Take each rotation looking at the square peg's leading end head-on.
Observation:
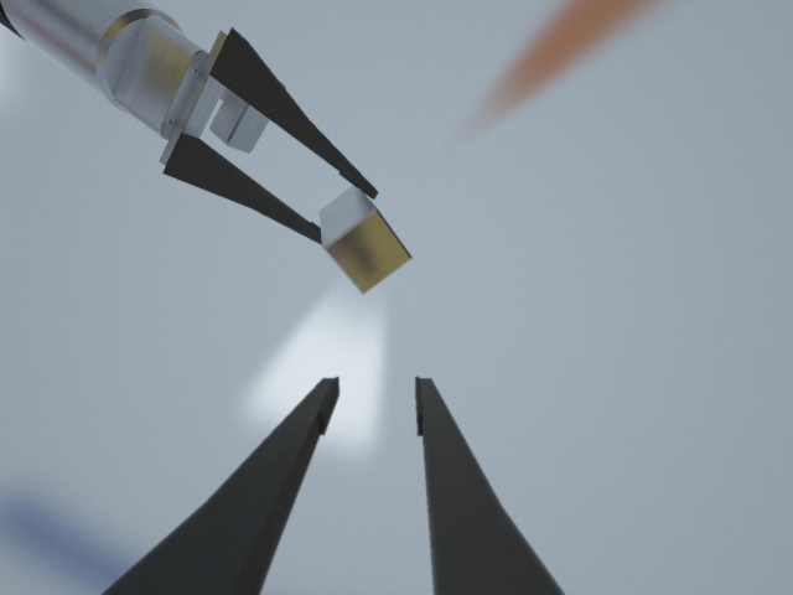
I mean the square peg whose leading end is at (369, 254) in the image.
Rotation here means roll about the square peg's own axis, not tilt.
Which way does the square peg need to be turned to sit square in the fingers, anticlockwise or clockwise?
anticlockwise
